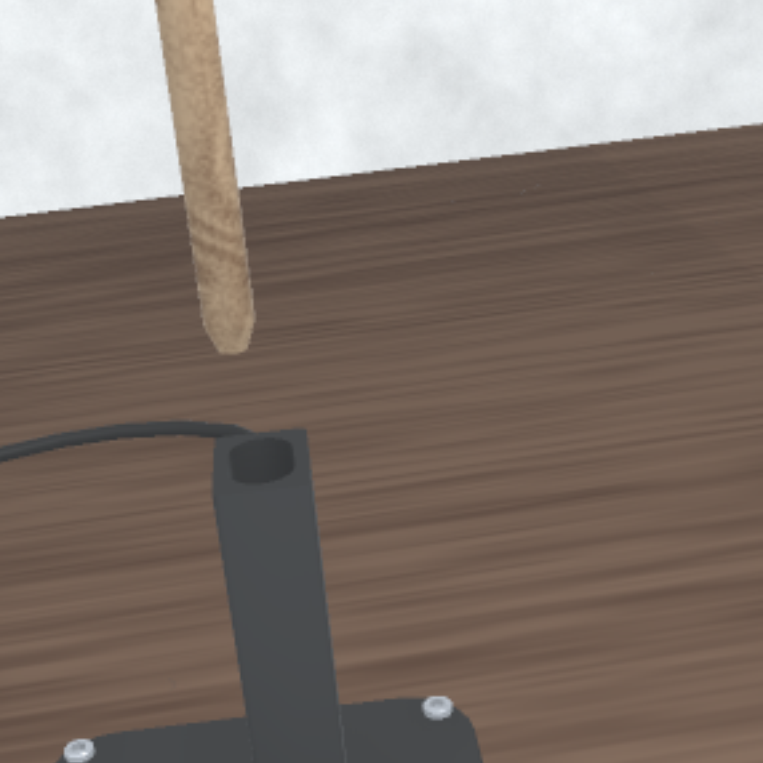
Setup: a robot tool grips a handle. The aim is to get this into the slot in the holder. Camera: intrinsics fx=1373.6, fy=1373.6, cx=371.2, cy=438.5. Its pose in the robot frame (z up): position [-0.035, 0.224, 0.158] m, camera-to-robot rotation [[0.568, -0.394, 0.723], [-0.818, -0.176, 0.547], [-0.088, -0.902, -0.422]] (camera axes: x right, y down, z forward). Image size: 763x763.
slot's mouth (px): (261, 460)
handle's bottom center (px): (232, 344)
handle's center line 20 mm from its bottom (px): (212, 195)
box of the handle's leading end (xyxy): [217, 334, 248, 353]
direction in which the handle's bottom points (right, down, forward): [0.09, 0.90, 0.42]
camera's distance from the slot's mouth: 18.4 cm
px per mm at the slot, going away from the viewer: 3.2
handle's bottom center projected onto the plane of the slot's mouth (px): (247, 448)
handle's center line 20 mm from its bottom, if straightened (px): (212, 195)
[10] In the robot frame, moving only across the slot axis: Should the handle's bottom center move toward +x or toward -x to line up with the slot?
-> -x
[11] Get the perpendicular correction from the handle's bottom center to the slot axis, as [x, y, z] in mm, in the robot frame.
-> [-2.2, -4.2, 0.0]
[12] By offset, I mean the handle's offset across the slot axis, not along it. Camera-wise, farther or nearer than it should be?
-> Farther
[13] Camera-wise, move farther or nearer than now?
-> Nearer
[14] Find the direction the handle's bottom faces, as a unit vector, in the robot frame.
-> [0.00, 0.00, -1.00]
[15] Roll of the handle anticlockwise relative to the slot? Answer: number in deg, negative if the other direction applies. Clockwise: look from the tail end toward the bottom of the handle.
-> 1
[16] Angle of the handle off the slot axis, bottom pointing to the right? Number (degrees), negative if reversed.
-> 0
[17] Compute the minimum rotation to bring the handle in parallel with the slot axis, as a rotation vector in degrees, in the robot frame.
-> [0, 0, 0]
